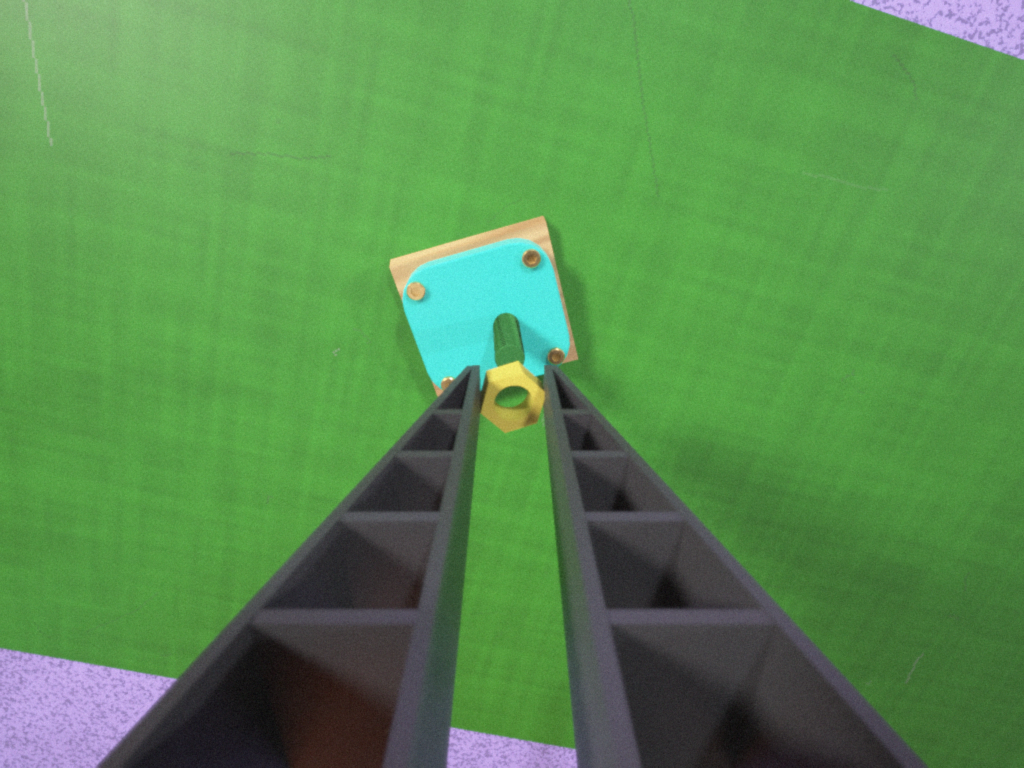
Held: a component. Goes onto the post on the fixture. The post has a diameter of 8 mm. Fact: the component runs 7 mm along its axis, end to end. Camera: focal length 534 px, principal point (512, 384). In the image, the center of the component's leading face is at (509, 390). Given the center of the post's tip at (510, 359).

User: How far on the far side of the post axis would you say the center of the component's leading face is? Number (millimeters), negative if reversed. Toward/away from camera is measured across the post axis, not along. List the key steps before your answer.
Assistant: Leading end at (509, 390), post at (510, 359)
Gap along the axis ≈ 16.8 mm
Pushed straight on, it lands at (506, 361)
Its miss has a component of 2.3 px to the far side
Scale that way ≈ 3.61 px/mm
Offset = 2.3 / 3.61 = 0.6 mm
So: +0.6
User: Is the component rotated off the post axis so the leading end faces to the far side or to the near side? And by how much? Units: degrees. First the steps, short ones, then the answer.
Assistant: Leading end at (509, 390)
10 mm back along its center line: (515, 409)
If it were straight, that would be at (511, 411)
The difference has a component of 0.6 px to the near side
At about 4.2 px/mm, that's 0.6 / 4.2 = 0.1 mm
Its tail end leans asin(0.1 / 10) = 1° that way, so its leading end points to the far side
So: 1° to the far side
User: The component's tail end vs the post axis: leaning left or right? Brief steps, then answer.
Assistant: Leading end at (509, 390)
10 mm back along its center line: (515, 409)
If it were straight, that would be at (511, 411)
The difference has a component of 4.0 px right
At about 4.75 px/mm, that's 4.0 / 4.75 = 0.8 mm
Its tail end leans asin(0.8 / 10) = 5° that way, so its leading end points left
So: right
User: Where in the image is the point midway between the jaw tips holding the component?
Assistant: (511, 385)
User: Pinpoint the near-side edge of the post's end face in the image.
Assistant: (508, 345)
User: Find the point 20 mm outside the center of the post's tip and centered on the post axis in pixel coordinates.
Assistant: (513, 393)
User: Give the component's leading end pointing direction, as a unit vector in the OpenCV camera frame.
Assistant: [-0.13, -0.40, 0.91]
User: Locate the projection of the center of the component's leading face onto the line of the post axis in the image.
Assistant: (513, 387)
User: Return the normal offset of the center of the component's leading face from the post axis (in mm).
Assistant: 1.1
